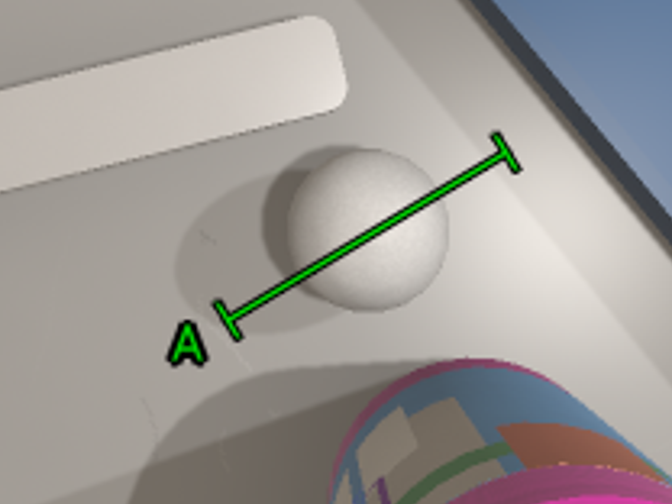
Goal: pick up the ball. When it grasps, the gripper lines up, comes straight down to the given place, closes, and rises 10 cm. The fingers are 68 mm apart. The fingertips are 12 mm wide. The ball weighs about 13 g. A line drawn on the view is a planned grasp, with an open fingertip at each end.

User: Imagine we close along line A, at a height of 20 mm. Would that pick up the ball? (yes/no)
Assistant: yes
